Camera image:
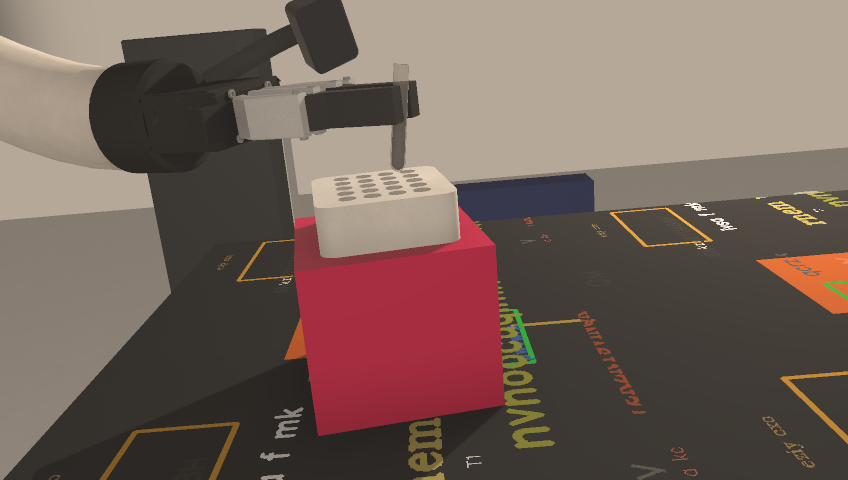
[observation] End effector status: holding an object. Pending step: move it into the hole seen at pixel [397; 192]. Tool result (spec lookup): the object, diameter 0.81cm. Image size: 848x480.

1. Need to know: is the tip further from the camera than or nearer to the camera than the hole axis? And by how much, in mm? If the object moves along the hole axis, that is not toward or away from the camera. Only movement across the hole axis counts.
Unclear from this view: probably between 9 mm nearer and 1 mm further. I'd look again from closer, or from another side.
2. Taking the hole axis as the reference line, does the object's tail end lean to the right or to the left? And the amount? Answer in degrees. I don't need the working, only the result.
8° right
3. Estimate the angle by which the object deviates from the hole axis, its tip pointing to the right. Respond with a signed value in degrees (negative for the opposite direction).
-8
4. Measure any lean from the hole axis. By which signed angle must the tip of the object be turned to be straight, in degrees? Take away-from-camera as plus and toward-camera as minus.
+4°
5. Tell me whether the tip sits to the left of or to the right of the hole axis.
Right
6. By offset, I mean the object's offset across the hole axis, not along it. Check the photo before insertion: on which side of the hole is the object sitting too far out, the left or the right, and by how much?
The right, 1 mm
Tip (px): (397, 171)
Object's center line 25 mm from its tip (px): (399, 123)
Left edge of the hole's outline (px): (387, 193)
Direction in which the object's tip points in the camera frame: [-0.04, 0.98, 0.22]
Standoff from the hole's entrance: 13 mm
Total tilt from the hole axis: 9°
